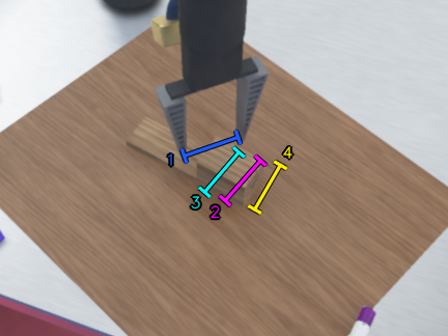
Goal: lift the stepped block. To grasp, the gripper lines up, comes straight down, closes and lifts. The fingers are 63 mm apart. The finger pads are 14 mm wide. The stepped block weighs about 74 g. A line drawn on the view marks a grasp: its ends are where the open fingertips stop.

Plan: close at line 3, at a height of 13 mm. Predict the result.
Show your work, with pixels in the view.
Open fingertips: (204, 192) and (238, 152)
Way in: clear.
The fingers overlap it by 26 mm from their tips.
Width at the pads: 39 mm
Once gripped, the pads press on it head-on.
Weight: about 74 g
Center of mass: (212, 165), 12 mm horizontally from the middle of where it's gripped
The pads can hold that.
Answer: It's held firmly, and lifts cleanly.
